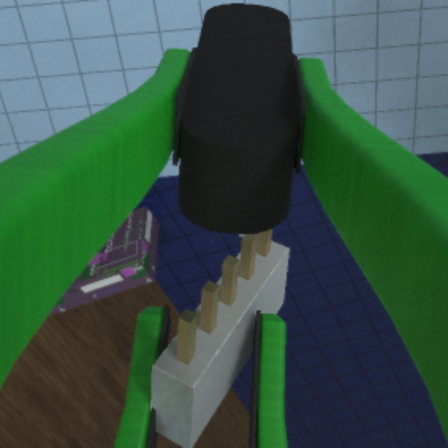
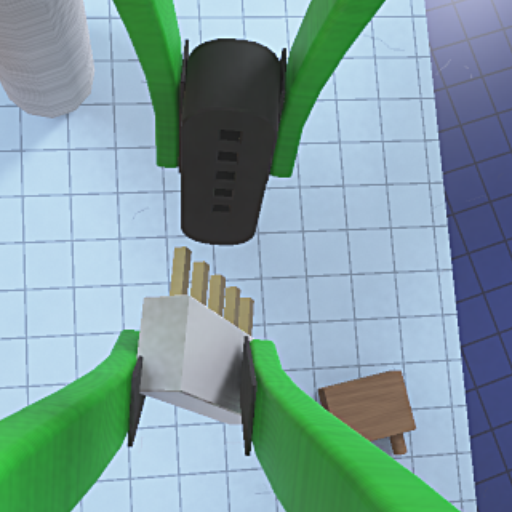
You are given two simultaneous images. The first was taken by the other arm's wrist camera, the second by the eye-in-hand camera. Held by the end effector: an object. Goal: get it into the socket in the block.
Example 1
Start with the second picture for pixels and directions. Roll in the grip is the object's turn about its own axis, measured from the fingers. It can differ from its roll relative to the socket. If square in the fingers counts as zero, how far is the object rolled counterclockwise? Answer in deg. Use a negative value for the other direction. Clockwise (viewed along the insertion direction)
26
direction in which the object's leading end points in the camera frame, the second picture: [0.07, -0.95, 0.31]
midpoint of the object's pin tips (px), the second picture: [218, 276]
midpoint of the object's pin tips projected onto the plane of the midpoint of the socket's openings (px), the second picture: [225, 171]
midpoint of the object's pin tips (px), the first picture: [231, 260]
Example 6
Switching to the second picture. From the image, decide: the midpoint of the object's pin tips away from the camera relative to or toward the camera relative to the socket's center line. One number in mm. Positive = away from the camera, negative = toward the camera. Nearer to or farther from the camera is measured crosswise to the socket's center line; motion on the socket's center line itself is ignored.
-2
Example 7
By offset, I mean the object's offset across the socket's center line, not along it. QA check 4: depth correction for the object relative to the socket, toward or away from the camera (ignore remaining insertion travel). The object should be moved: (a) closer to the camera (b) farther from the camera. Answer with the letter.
b
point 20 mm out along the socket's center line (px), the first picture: [232, 236]
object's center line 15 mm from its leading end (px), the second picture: [212, 349]
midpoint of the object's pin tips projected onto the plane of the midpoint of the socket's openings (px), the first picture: [238, 155]
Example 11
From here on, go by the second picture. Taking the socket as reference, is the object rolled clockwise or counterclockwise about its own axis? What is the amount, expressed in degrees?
counterclockwise, 26 degrees
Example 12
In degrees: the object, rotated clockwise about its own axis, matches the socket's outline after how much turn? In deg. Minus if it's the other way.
26
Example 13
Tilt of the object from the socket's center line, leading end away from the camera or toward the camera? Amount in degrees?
toward, 3 degrees
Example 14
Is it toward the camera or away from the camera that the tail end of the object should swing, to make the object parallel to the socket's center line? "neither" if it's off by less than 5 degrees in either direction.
neither
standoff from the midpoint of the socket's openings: 24 mm
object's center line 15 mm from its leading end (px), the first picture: [226, 317]
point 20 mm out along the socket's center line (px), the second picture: [219, 261]
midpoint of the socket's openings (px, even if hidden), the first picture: [239, 149]
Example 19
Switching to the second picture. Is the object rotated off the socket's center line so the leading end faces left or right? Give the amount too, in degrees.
0 degrees
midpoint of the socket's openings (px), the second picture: [225, 177]
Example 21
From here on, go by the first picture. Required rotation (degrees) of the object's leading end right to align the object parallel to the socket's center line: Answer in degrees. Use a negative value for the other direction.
0
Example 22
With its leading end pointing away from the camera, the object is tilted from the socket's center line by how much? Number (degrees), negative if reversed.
-3
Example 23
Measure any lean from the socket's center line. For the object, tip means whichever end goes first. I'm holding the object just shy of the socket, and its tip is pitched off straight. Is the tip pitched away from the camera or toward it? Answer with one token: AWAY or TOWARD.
TOWARD
